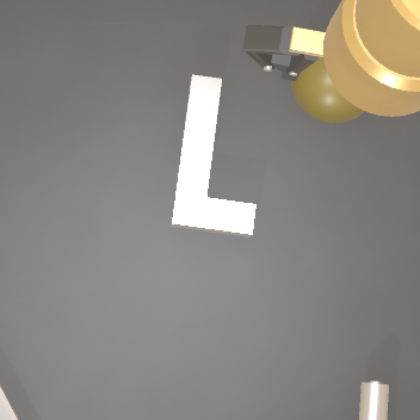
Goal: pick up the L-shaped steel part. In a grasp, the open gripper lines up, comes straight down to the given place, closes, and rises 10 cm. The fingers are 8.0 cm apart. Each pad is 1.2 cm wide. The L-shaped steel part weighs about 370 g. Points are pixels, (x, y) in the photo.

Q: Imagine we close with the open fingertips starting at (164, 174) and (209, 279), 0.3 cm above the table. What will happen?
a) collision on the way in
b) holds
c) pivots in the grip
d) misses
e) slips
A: e
